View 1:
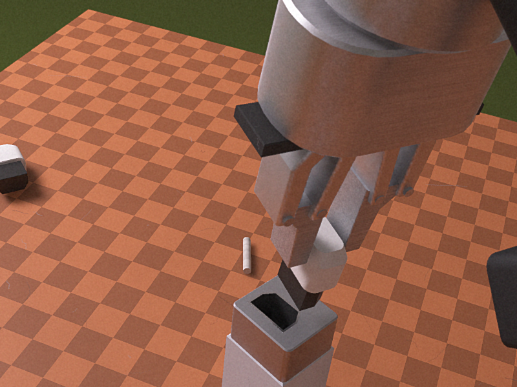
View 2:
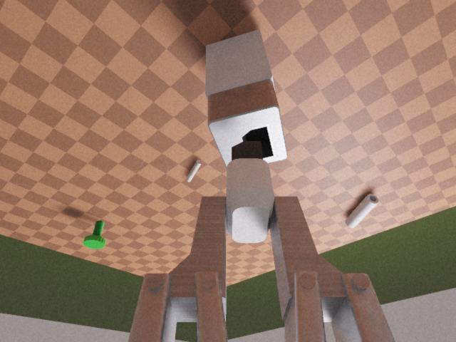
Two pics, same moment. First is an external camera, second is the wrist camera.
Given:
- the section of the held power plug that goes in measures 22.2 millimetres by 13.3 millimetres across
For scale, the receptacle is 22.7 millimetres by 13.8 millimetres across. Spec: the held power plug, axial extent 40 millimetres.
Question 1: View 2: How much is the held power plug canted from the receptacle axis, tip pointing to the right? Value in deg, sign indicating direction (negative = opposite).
1.2
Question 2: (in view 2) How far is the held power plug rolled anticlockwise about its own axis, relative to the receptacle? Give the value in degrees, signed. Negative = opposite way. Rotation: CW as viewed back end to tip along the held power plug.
-16.0
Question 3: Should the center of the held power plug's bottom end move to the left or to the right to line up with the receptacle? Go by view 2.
right
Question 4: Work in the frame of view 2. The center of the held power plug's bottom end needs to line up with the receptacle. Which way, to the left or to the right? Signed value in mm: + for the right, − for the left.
7
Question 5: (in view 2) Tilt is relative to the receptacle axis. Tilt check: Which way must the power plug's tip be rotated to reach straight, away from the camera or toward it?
The tip must be rotated 8.2° toward the camera.
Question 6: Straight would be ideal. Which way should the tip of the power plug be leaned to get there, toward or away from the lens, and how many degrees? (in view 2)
Toward the lens, 8.2°
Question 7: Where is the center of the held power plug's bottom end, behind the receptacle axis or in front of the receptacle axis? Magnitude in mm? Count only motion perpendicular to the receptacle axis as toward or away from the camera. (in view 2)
6 mm in front
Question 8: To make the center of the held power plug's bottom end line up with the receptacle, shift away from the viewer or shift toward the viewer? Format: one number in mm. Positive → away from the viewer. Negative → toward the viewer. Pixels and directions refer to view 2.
6
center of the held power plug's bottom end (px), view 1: (300, 289)
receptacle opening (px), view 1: (276, 309)
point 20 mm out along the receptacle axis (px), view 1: (281, 279)
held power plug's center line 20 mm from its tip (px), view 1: (310, 262)
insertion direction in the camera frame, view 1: [-0.09, 0.78, 0.62]
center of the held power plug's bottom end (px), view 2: (245, 159)
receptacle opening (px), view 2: (257, 144)
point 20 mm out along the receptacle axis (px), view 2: (262, 173)
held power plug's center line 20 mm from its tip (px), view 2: (247, 188)
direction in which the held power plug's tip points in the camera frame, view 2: [0.00, -0.66, 0.75]
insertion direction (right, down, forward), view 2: [-0.04, -0.76, 0.65]
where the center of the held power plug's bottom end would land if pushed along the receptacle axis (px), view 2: (242, 138)
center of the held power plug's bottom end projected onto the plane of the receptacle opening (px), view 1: (296, 311)
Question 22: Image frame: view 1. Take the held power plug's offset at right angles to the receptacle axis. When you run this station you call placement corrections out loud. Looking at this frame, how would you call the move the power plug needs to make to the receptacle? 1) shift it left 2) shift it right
1
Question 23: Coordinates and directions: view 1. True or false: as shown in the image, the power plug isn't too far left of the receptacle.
True
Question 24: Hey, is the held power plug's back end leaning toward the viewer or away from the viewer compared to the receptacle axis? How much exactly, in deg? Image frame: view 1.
5.0° toward
